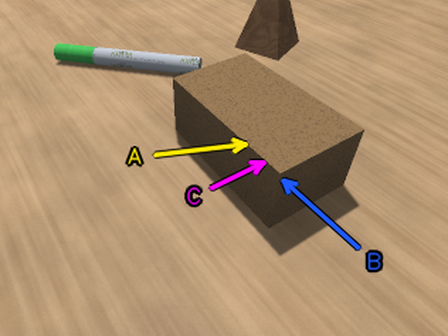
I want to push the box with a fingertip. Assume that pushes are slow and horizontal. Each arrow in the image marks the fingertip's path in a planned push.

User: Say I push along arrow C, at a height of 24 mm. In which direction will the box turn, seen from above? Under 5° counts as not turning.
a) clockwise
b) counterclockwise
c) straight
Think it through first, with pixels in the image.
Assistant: The push goes from (211, 188) to (263, 162).
In the image, it goes mostly right.
The center of mass is at (255, 129).
The push's line passes below the center of mass.
Pushing right, below the center of mass, turns it counterclockwise.
Answer: b
